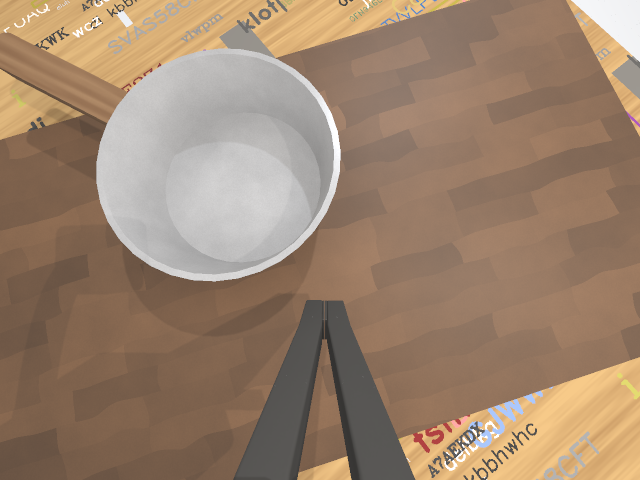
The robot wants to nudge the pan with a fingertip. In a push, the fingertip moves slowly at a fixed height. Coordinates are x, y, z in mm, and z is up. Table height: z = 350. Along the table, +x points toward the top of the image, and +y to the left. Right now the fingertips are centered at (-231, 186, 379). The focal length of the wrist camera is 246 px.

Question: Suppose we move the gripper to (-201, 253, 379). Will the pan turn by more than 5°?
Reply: Yes
